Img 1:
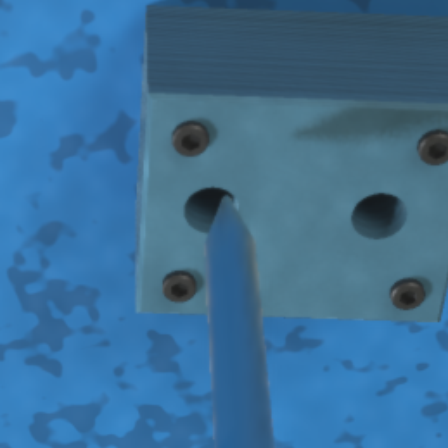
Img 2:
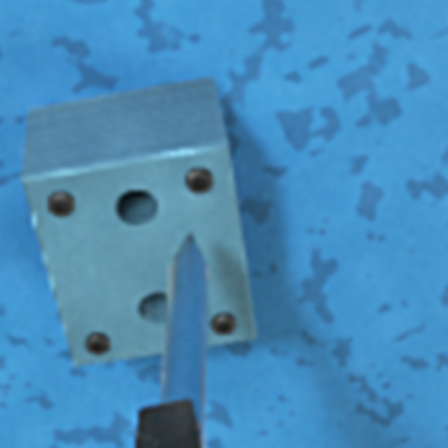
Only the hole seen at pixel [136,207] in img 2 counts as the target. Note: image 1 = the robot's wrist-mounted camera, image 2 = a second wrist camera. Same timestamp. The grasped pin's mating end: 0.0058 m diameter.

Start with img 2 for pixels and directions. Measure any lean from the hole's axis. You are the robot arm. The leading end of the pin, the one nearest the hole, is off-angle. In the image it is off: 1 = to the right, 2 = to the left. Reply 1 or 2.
1

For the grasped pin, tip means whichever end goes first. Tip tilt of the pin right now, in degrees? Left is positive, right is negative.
-6°

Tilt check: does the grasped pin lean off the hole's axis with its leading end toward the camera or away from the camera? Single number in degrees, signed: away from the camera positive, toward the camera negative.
0

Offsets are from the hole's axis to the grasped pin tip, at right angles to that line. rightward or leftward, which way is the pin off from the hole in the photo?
rightward

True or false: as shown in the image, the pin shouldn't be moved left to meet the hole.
False
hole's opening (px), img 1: (211, 210)
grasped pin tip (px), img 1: (226, 198)
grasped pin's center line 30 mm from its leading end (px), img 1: (239, 381)
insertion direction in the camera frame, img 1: [0.00, -0.59, 0.81]
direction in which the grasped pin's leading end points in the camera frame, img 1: [0.00, -0.67, 0.75]
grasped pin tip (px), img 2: (190, 235)
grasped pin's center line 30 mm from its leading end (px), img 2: (184, 363)
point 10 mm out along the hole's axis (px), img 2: (138, 242)
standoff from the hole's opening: 0.9 cm
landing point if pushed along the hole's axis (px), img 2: (185, 203)
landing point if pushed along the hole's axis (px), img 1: (222, 157)

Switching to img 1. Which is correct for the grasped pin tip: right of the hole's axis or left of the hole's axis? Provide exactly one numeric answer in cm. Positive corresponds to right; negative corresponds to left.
0.2
